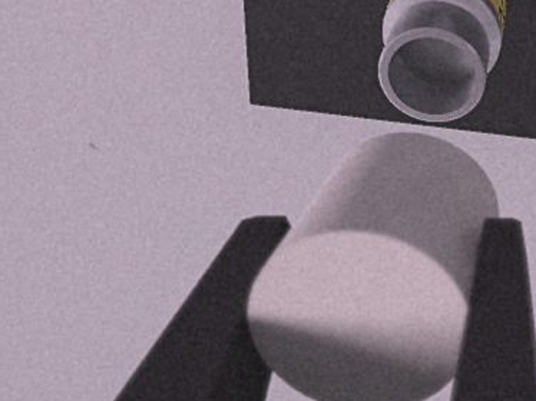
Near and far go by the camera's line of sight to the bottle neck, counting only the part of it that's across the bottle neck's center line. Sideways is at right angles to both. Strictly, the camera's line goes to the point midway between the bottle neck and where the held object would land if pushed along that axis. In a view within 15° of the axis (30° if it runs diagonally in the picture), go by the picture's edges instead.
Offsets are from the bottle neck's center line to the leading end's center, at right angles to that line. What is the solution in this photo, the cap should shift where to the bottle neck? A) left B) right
A

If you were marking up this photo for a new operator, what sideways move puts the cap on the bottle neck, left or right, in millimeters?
Left, 1.9 mm

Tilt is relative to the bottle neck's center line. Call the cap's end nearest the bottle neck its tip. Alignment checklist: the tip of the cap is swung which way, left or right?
right

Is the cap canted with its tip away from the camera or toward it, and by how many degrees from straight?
Tip away from the camera, 8°

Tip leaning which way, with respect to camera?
Away from the camera.

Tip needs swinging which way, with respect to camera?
Toward the camera.
